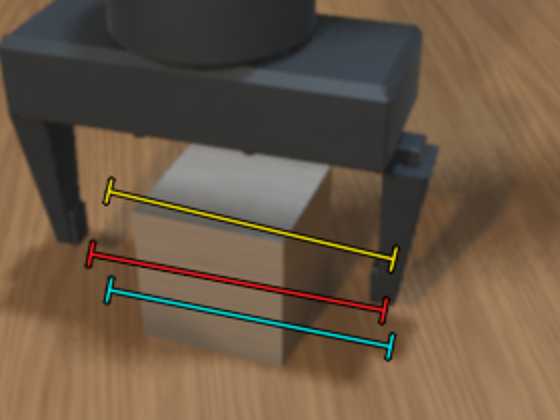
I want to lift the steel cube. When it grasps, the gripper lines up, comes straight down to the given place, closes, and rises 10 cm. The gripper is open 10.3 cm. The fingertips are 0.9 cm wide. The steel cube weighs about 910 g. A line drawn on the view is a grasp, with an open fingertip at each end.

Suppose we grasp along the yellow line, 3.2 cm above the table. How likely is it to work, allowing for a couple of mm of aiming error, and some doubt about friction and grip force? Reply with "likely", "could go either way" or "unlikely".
likely
